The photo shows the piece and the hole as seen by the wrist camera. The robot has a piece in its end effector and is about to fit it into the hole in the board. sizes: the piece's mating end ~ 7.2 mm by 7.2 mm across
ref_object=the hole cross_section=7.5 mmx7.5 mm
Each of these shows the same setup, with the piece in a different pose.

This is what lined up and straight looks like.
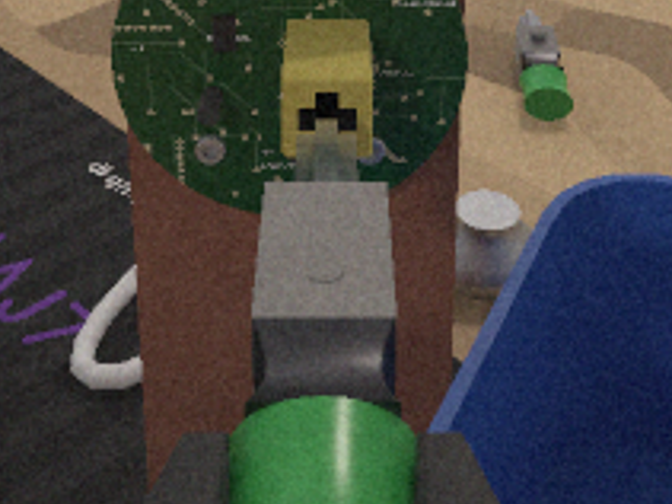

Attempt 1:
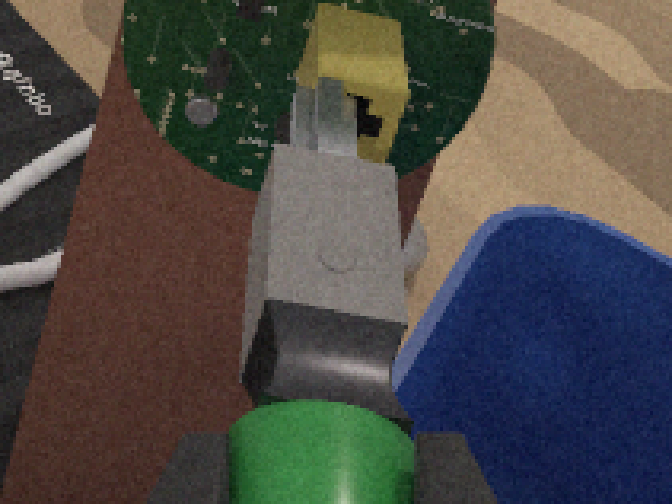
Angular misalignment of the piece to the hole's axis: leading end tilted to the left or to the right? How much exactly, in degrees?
Left, 0.2 degrees

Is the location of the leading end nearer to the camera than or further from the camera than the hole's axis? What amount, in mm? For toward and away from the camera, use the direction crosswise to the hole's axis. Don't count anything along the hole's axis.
Nearer, 3.3 mm

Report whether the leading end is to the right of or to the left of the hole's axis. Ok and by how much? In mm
Left, 3.4 mm
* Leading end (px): (323, 100)
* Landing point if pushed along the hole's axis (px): (323, 98)
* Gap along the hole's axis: 0.4 mm

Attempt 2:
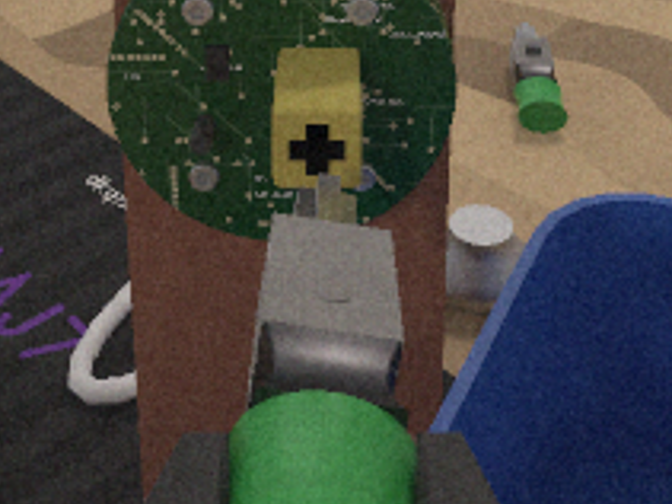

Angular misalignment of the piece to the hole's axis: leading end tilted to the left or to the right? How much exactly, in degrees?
0.0 degrees

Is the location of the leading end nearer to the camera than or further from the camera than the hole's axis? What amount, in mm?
Further, 2.3 mm

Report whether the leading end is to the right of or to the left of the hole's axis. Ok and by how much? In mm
Right, 1.1 mm
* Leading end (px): (325, 200)
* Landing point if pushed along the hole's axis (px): (325, 165)
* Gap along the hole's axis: 7.5 mm

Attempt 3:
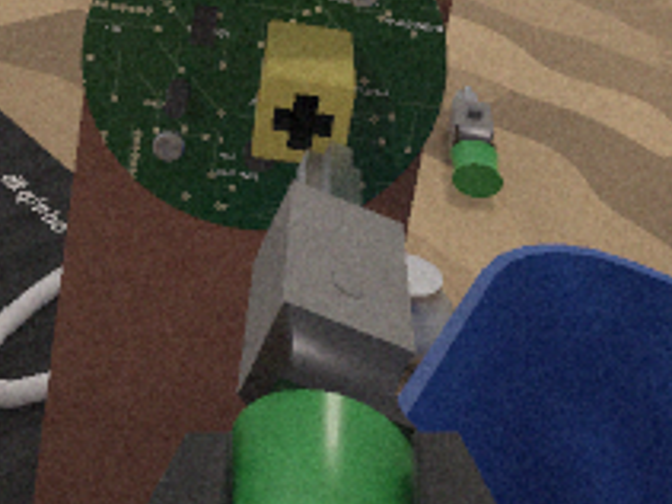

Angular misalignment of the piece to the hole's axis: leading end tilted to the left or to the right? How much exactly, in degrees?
Right, 1.0 degrees

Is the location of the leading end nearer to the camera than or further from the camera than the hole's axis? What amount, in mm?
Further, 5.1 mm

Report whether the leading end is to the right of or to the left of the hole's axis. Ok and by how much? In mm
Right, 3.4 mm
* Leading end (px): (329, 167)
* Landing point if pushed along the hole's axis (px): (329, 160)
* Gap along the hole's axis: 1.8 mm

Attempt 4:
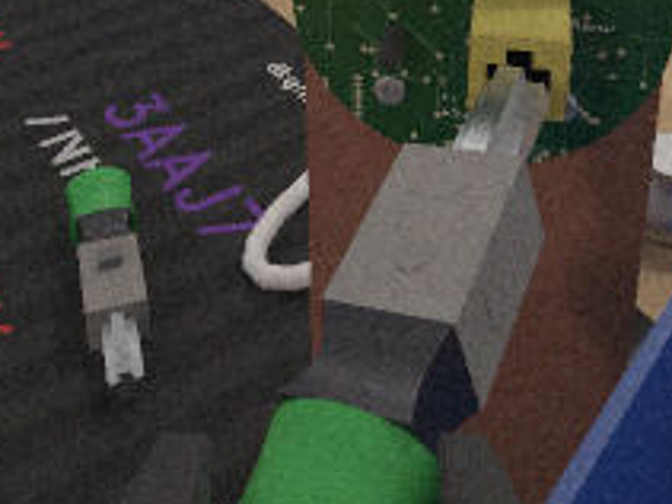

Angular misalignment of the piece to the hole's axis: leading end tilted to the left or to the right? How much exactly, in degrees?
Right, 14.9 degrees

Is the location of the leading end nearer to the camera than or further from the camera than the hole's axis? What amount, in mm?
Nearer, 0.1 mm

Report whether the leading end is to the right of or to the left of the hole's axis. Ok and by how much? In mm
0.0 mm
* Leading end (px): (517, 90)
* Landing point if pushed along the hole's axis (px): (518, 77)
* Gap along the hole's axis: 2.5 mm

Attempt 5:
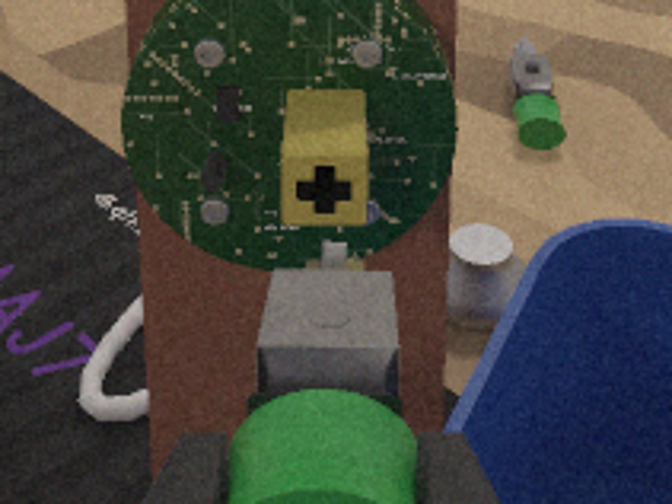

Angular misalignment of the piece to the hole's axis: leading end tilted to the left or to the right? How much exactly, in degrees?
Right, 1.3 degrees

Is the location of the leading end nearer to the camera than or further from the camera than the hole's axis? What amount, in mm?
Further, 1.7 mm

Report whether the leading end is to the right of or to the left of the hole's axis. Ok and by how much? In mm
Right, 1.4 mm
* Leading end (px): (335, 270)
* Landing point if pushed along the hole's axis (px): (335, 201)
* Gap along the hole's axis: 14.1 mm

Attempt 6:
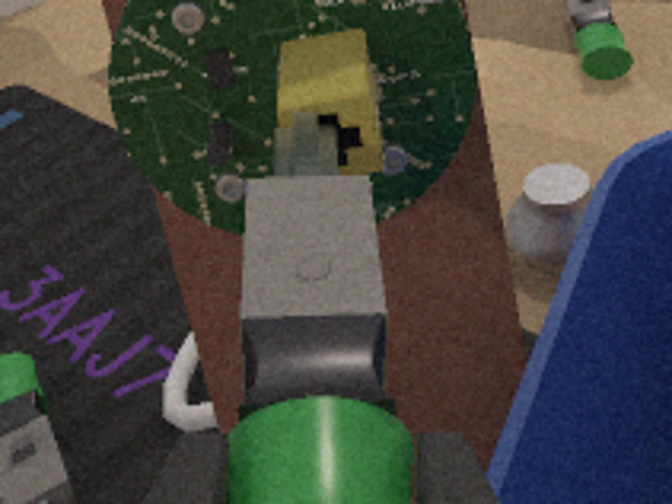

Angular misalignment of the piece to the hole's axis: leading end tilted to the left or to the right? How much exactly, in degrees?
Left, 1.9 degrees

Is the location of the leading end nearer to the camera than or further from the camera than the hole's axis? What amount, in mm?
Nearer, 1.1 mm

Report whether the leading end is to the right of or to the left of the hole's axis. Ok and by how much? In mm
Left, 3.1 mm
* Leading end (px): (305, 135)
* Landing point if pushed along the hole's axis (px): (305, 133)
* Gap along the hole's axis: 0.5 mm

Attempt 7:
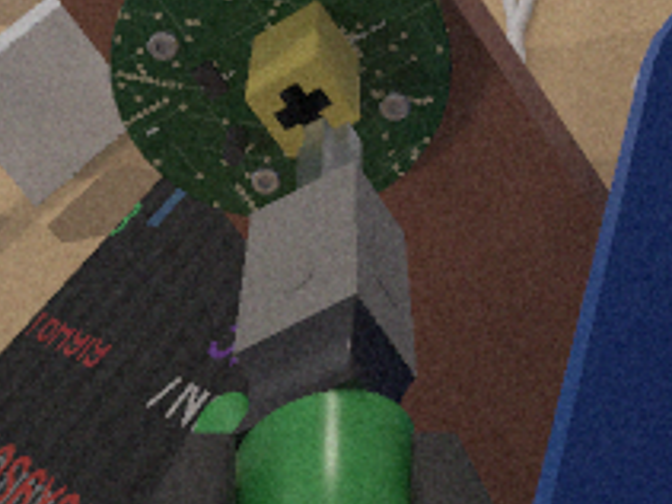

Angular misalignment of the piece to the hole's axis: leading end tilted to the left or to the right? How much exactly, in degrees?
Right, 0.2 degrees

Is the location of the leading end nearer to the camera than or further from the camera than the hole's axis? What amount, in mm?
Nearer, 2.2 mm

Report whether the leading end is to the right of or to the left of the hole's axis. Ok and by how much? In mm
Right, 3.5 mm
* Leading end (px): (329, 142)
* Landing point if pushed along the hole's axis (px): (329, 95)
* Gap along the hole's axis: 11.2 mm
